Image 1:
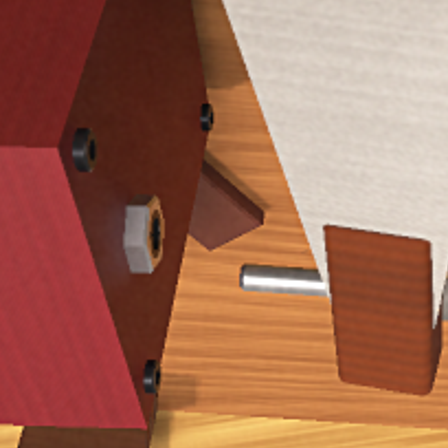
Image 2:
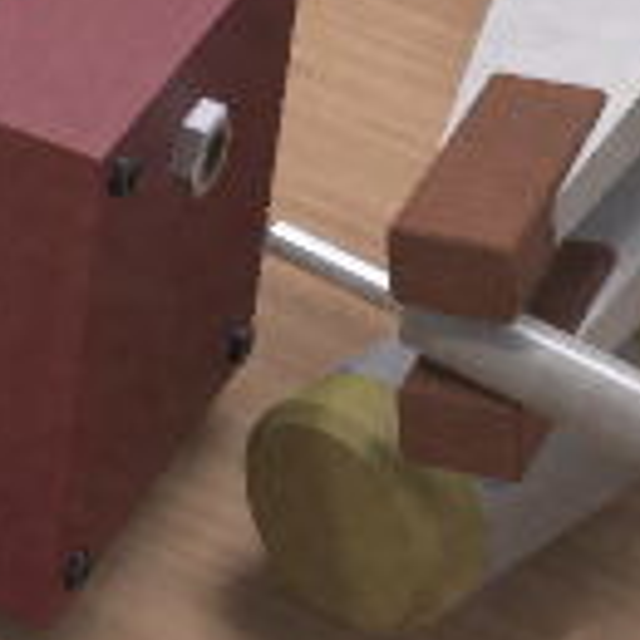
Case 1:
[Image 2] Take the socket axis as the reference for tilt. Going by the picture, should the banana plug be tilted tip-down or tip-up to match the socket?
tip-down
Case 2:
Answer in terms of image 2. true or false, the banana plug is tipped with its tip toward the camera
false
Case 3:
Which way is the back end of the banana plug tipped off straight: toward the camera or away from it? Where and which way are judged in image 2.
The back end is tipped toward the camera.
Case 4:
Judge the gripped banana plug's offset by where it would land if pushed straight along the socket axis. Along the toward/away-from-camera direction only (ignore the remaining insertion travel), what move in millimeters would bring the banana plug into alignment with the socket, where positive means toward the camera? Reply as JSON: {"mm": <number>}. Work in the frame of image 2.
{"mm": -6.9}
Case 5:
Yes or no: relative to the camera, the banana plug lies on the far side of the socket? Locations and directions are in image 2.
No
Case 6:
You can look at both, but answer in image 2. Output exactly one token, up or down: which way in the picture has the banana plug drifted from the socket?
down
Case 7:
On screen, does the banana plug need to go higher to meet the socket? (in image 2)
Yes
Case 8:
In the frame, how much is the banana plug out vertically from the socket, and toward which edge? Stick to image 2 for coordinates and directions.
5.9 mm, toward the bottom edge
